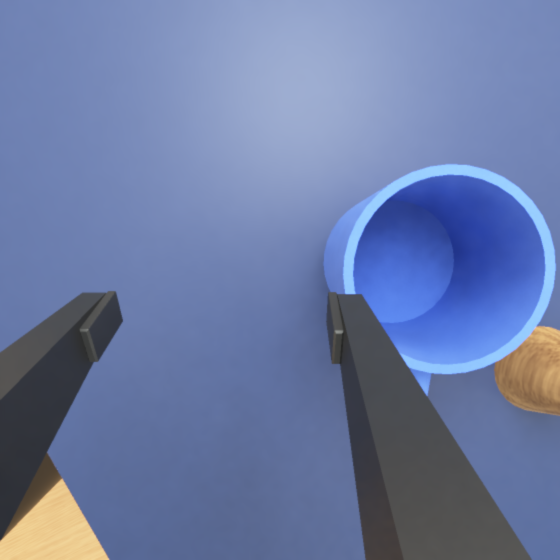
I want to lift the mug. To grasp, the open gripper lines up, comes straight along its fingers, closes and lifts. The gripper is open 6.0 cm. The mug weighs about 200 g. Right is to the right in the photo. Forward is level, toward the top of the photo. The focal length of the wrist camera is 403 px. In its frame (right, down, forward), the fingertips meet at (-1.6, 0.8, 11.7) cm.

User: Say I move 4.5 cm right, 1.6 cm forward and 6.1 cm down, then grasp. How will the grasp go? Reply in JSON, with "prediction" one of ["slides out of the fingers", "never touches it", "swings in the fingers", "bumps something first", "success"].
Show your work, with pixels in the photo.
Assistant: Open fingertips: (280, 249) and (419, 249)
Their height above the table: 5.3 cm
Way in: clear.
The fingers overlap it by 3.6 cm from their tips.
Width at the pads: 0.6 cm
Once gripped, the pads press on it about 15° from head-on.
Weight: about 200 g
Center of mass: (406, 277)
The pads can hold that.
Answer: {"prediction": "success"}

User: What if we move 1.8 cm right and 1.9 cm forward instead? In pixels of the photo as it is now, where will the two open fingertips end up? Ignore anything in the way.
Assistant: (179, 240) and (390, 240)

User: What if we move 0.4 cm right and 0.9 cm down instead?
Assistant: (145, 301) and (337, 302)

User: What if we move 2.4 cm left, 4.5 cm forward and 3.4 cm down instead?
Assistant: (91, 171) and (254, 171)

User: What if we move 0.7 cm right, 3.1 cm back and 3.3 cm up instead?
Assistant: (94, 472) and (374, 476)
